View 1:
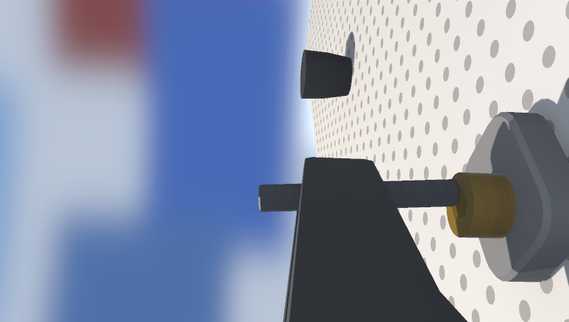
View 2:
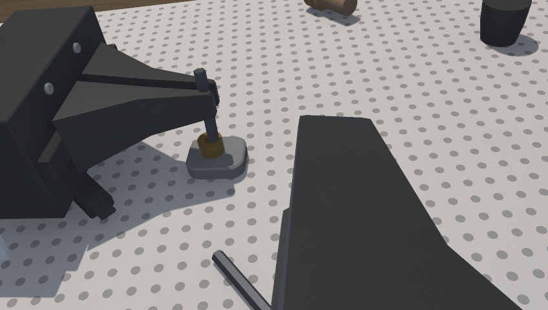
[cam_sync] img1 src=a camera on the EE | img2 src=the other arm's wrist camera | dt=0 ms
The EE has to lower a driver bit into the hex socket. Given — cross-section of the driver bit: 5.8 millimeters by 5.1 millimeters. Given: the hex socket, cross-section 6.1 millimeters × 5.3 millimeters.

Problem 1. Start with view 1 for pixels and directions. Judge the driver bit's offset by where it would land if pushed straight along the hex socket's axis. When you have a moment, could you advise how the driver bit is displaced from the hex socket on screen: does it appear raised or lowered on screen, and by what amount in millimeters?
Raised, 2.3 mm
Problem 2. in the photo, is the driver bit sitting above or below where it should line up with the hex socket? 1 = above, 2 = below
1
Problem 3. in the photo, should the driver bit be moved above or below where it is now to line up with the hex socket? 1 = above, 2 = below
2
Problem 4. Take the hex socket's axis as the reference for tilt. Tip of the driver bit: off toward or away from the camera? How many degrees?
Toward, 4°
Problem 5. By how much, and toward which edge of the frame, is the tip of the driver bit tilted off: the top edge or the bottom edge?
4° toward the top edge
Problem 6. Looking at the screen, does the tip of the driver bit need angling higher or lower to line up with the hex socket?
Lower
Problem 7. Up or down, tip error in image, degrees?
Up 4°
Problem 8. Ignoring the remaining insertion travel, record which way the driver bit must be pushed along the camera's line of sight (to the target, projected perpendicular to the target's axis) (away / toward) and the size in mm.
Toward, 0.8 mm
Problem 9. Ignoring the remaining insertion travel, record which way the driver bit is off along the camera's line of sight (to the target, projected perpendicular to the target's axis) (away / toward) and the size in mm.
Away, 0.8 mm
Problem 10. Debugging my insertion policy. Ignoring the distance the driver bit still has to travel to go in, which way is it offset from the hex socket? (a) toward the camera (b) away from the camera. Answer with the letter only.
b
